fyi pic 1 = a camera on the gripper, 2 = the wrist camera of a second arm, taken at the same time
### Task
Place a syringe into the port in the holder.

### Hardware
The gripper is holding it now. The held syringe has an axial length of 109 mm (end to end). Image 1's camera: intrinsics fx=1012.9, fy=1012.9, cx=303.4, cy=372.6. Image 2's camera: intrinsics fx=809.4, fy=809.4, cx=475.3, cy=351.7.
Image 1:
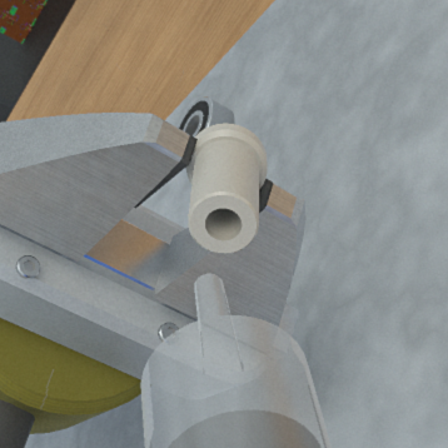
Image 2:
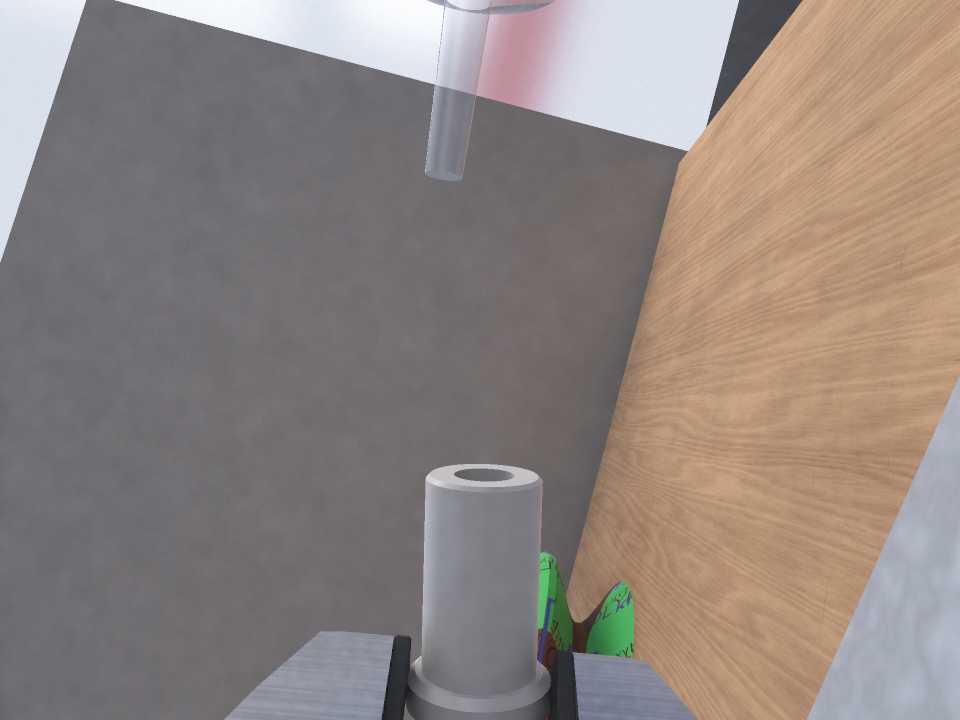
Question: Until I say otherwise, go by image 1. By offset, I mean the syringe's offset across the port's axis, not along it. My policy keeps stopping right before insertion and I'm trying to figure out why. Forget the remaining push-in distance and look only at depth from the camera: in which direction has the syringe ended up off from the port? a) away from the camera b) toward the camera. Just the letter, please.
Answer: b
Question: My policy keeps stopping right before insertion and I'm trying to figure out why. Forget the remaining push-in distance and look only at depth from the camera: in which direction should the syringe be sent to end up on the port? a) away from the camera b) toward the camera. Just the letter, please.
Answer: a
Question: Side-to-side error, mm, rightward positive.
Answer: -2 mm
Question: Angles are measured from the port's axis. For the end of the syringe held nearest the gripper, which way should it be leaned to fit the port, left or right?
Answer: left
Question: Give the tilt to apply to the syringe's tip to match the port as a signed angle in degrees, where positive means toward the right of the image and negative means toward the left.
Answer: +8°
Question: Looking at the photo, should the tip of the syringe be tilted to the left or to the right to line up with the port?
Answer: To the right.
